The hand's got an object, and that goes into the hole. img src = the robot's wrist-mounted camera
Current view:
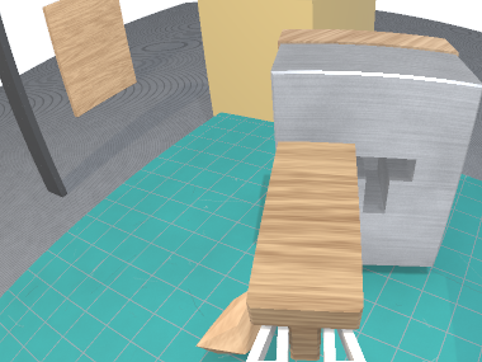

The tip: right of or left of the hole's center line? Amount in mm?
left, 28.7 mm
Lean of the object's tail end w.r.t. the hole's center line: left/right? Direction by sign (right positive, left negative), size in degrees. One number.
-1
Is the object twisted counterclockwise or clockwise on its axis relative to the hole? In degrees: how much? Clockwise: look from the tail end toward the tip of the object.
clockwise, 1°
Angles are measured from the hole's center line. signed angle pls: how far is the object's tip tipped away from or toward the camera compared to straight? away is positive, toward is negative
-2°
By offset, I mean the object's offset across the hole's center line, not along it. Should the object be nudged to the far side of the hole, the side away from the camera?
Yes
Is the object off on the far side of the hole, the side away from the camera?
No
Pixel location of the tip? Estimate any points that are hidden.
(316, 171)
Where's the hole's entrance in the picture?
(377, 186)
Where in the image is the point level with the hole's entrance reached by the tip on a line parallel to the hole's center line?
(316, 161)
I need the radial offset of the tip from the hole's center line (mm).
33.8 mm
